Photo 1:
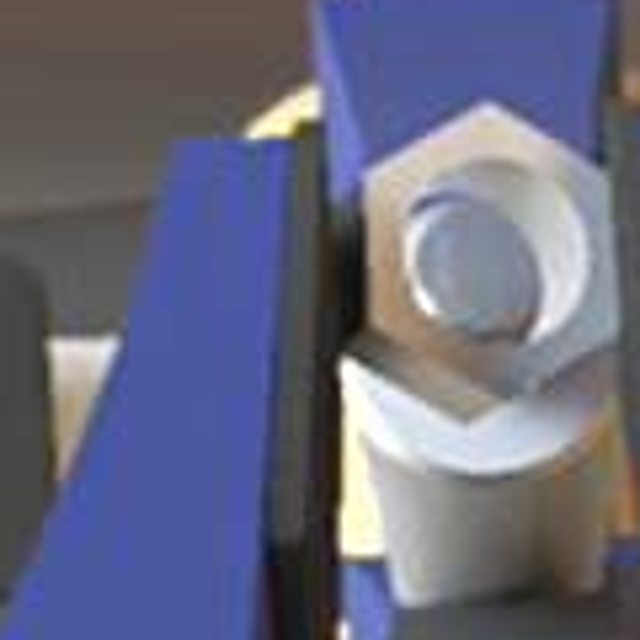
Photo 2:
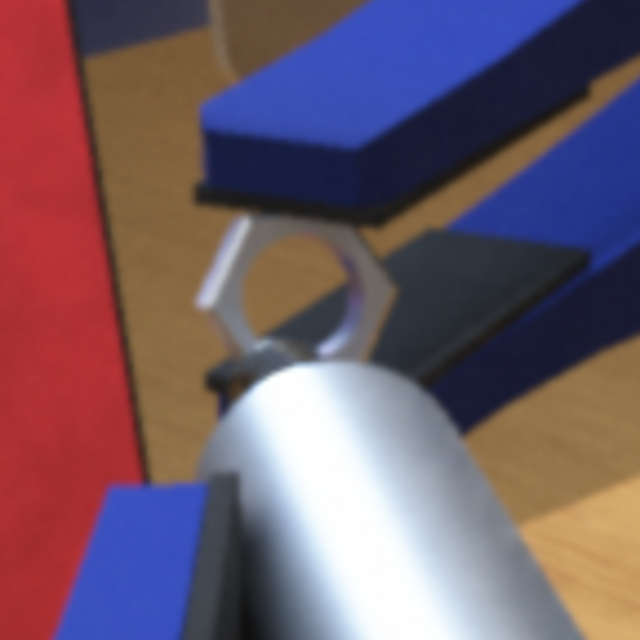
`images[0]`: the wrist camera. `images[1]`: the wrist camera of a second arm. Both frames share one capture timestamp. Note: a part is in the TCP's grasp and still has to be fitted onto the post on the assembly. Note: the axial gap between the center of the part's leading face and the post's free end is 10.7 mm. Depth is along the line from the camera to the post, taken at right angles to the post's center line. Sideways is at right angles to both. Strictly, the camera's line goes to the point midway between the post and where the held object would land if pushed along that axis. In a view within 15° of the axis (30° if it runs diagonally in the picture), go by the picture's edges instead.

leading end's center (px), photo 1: [455, 283]
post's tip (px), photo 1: [482, 264]
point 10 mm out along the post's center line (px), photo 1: [479, 201]
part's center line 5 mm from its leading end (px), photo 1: [496, 250]
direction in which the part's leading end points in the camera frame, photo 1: [-0.36, 0.32, 0.88]
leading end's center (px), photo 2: [303, 296]
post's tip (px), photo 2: [279, 389]
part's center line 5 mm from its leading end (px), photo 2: [290, 295]
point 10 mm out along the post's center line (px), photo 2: [248, 325]
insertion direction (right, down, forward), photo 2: [0.27, 0.33, -0.90]
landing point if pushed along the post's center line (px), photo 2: [340, 363]
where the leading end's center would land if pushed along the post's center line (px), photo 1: [460, 345]
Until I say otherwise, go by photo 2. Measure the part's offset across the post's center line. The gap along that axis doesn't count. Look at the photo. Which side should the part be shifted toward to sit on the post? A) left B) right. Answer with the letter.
A
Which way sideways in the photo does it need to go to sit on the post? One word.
left
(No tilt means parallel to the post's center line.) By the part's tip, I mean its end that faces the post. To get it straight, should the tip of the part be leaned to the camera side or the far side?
Lean it 17° to the far side.
